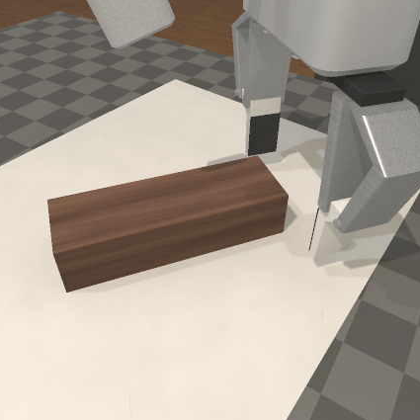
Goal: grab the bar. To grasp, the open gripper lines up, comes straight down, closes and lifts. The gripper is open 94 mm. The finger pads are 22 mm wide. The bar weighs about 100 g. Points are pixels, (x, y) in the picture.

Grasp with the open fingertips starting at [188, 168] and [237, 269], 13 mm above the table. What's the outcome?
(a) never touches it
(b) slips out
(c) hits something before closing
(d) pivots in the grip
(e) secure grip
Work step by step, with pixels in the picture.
Way in: clear.
The fingers overlap it by 17 mm from their tips.
Width at the pads: 42 mm
Once gripped, the pads press on it head-on.
Weight: about 100 g
Center of mass: [172, 216], 23 mm horizontally from the middle of where it's gripped
The pads can hold that.
Answer: e
